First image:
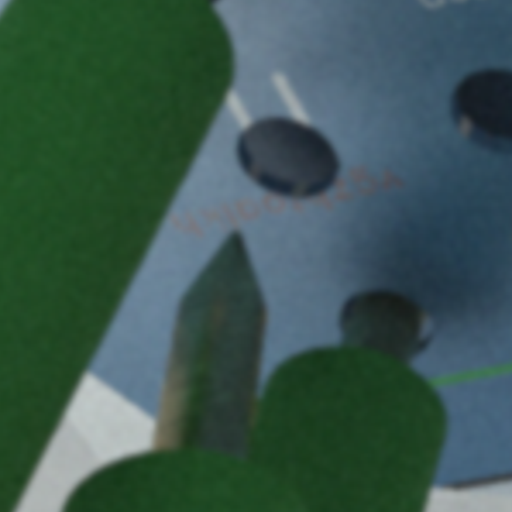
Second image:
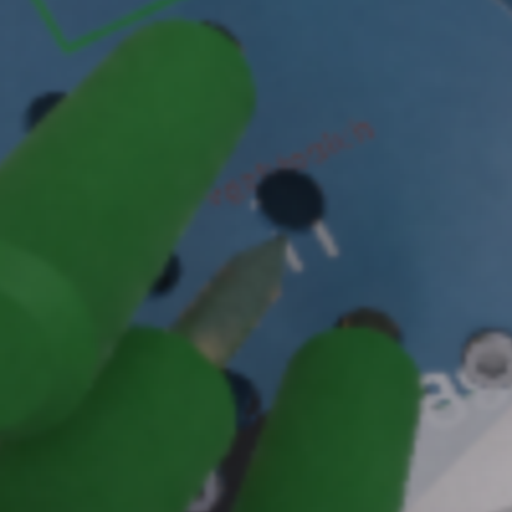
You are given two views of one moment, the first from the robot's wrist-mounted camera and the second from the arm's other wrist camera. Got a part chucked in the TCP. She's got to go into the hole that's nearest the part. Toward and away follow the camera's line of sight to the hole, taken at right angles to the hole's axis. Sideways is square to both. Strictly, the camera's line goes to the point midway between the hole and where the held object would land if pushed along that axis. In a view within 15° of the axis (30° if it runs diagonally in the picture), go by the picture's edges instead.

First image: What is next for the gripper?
Swing the part's back end 9° to the left and 6° further from the camera, pivoting on its leading end. Shift the part 1 mm to the right and 1 mm nearer to the camera. Then slide it straight in.
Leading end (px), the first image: (235, 234)
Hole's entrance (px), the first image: (288, 158)
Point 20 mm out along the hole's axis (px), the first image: (209, 335)
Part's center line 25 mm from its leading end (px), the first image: (195, 483)
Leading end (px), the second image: (284, 238)
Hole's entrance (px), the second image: (289, 203)
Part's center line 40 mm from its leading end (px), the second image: (85, 485)
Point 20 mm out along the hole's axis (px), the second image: (248, 291)
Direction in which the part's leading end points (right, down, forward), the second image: [0.22, -0.33, 0.92]
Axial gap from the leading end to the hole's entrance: 9 mm
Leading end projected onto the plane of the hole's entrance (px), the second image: (301, 200)
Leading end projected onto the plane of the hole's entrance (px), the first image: (270, 159)
